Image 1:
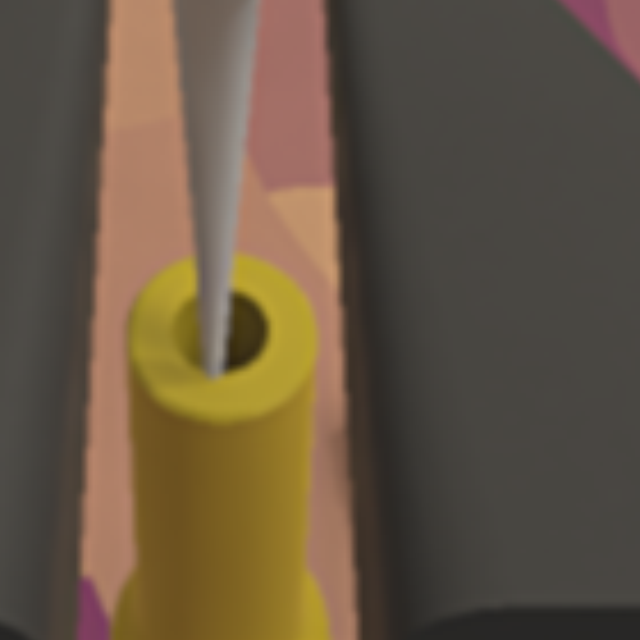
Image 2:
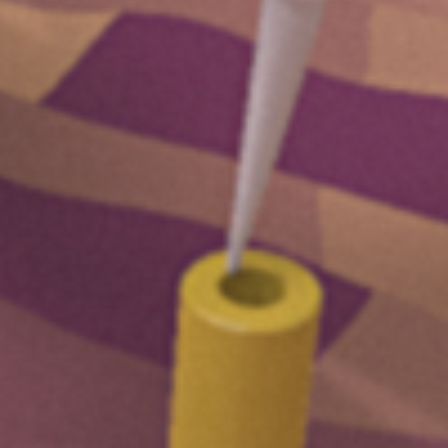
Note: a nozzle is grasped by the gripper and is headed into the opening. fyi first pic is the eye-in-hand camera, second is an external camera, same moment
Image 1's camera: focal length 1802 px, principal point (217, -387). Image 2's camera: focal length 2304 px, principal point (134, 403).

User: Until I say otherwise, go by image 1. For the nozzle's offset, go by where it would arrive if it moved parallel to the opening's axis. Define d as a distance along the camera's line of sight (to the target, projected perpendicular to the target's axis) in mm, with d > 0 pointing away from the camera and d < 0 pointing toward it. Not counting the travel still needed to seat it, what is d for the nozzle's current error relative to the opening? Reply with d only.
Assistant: -4

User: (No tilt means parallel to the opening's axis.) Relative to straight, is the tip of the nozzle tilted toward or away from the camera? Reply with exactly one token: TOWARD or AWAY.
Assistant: TOWARD

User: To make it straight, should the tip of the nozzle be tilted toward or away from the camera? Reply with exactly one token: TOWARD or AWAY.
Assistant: AWAY

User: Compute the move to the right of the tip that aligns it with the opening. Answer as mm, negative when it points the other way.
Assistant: 1

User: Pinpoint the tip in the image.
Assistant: (212, 371)

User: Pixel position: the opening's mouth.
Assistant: (221, 329)

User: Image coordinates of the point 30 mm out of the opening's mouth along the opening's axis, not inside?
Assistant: (221, 37)

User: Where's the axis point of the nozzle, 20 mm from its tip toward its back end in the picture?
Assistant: (214, 150)

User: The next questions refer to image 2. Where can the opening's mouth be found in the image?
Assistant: (252, 287)

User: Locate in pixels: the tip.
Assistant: (232, 267)

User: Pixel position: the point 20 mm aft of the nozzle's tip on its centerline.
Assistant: (269, 111)

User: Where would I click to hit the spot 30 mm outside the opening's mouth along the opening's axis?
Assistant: (278, 21)

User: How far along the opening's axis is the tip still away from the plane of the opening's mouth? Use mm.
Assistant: 0 mm

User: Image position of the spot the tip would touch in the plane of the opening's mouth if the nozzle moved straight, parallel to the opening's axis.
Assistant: (232, 269)

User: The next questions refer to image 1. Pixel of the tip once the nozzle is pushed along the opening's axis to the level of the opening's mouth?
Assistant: (212, 373)

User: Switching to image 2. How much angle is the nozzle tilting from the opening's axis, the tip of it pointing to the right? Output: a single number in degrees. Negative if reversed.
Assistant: -6

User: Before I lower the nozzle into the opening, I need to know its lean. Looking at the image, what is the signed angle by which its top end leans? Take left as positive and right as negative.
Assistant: -6°
